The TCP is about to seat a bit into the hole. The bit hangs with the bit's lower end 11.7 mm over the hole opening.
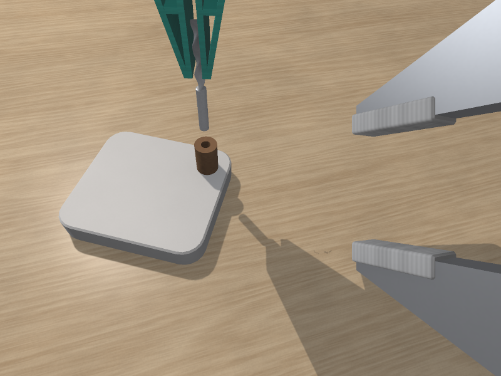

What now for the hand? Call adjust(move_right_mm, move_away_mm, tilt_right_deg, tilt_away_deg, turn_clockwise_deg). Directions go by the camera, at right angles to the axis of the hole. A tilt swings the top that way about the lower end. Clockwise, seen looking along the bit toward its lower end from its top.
adjust(0.0, 0.0, 0, 0, 0)
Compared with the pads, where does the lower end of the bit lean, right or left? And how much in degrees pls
0.0 degrees
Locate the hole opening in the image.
(205, 144)
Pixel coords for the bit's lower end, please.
(204, 128)
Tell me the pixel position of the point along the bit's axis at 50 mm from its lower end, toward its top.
(196, 37)
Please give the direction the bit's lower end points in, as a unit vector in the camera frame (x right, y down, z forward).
[-0.04, 0.60, 0.80]
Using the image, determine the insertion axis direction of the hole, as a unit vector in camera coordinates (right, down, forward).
[-0.04, 0.60, 0.80]
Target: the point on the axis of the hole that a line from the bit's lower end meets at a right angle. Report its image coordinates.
(204, 128)
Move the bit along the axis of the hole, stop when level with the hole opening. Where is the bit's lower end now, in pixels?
(205, 144)
